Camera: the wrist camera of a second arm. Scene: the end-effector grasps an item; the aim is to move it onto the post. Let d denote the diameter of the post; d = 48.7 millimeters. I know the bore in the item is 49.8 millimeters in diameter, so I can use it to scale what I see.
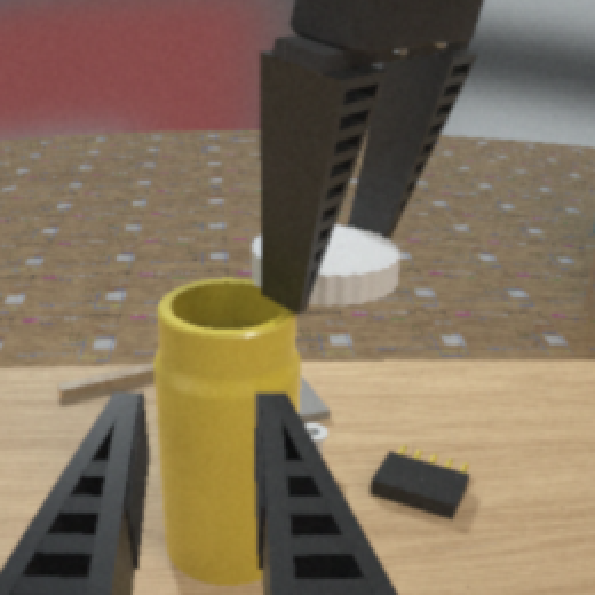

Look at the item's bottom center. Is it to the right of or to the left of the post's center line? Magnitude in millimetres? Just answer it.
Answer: right, 34.9 mm
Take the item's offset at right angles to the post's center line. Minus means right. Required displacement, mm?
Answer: 34.9 mm
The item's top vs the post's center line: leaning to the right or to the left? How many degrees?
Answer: left, 0.2°
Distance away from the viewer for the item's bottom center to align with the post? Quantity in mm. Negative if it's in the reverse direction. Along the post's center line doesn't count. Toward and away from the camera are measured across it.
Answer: -24.3
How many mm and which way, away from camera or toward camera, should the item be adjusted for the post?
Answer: 24.3 mm toward the camera.
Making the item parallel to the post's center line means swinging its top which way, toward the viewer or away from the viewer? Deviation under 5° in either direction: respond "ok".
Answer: ok
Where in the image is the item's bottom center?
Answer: (324, 275)
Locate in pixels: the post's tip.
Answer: (227, 304)
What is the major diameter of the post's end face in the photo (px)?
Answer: 133 px
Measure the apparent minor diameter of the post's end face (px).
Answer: 56 px
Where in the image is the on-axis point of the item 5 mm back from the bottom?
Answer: (325, 263)
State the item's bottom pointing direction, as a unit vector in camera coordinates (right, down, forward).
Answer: [0.01, 0.85, 0.52]
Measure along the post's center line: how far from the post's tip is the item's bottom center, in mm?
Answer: 1.9 mm
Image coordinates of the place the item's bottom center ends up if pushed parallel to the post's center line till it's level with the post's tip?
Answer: (324, 280)
